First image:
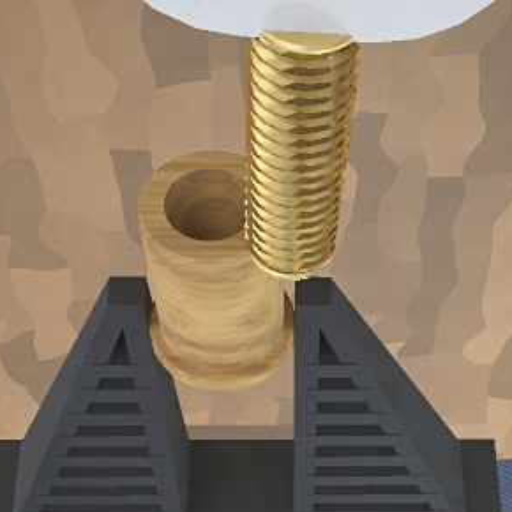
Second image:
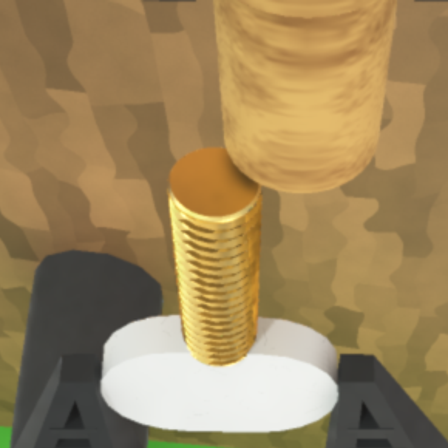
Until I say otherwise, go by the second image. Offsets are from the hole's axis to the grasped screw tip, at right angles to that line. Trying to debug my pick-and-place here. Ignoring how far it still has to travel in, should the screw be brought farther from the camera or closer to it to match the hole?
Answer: Farther
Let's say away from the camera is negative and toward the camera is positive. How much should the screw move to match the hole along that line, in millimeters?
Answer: -5.6 mm
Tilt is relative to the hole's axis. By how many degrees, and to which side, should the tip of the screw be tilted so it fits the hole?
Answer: 3° to the left
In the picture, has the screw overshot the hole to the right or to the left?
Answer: It has overshot to the left.
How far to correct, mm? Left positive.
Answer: -9.1 mm
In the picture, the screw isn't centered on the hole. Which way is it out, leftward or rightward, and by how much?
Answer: Leftward, 9.1 mm
